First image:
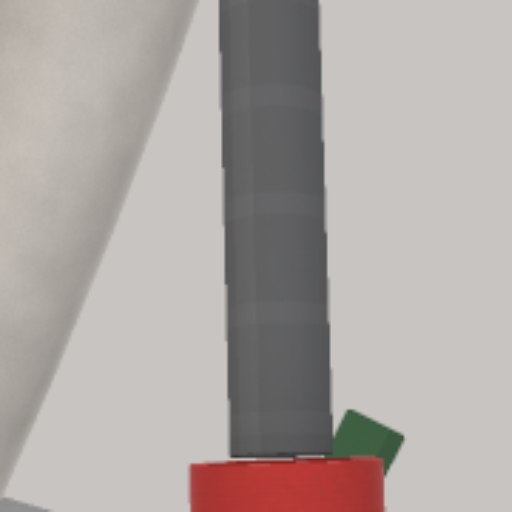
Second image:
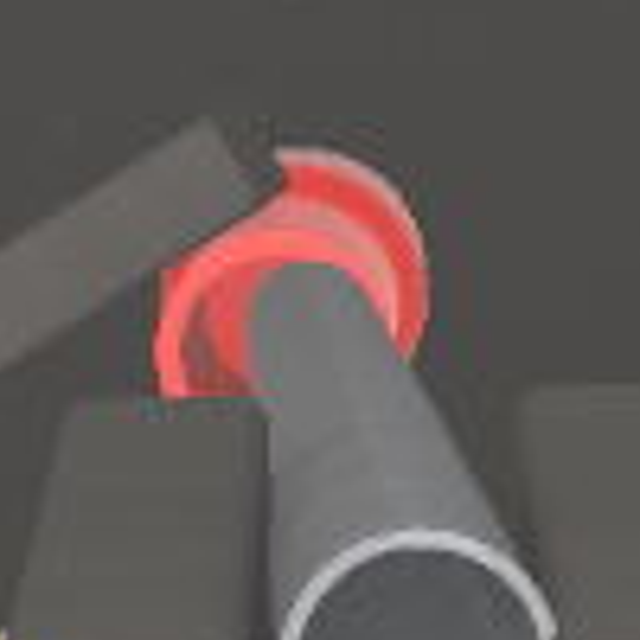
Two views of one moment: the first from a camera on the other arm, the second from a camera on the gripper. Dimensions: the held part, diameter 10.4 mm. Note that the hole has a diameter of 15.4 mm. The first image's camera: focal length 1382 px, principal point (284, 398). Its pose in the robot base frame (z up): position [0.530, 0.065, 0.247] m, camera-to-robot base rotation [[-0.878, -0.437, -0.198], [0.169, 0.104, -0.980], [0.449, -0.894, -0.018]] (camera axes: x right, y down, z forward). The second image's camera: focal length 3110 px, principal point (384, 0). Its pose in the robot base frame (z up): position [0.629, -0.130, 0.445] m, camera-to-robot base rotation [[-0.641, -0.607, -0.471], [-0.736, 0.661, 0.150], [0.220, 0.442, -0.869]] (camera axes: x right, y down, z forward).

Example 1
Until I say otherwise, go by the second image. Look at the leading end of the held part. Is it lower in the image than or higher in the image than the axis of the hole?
Higher

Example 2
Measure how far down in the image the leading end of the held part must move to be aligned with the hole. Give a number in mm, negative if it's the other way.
2.3

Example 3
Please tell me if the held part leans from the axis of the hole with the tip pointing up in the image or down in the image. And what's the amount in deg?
2° down

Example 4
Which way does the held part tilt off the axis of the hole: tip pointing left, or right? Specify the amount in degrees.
4° left

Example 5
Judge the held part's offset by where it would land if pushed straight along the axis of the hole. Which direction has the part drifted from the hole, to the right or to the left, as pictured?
It has drifted to the right.

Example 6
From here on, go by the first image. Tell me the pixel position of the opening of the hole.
(285, 461)

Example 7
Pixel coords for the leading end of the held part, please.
(281, 455)

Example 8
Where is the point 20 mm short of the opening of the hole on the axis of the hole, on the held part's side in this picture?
(278, 257)

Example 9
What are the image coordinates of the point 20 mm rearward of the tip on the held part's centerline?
(276, 259)

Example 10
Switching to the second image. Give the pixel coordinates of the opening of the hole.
(276, 351)

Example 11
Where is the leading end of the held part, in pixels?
(310, 324)

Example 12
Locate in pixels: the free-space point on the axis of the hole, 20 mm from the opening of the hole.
(264, 388)

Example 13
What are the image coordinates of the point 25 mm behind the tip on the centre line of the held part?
(321, 357)

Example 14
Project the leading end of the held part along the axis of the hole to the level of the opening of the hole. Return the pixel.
(310, 323)

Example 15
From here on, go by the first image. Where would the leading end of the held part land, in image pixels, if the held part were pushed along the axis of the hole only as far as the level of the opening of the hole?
(281, 460)
